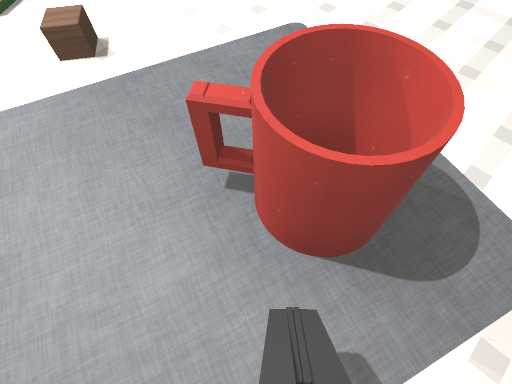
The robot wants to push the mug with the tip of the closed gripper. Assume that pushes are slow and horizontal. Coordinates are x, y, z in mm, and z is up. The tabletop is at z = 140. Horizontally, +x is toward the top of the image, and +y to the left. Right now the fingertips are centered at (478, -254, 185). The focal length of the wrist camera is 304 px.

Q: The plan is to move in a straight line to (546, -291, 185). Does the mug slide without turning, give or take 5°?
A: No

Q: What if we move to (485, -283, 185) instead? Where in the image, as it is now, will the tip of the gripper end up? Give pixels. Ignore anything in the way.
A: (374, 298)
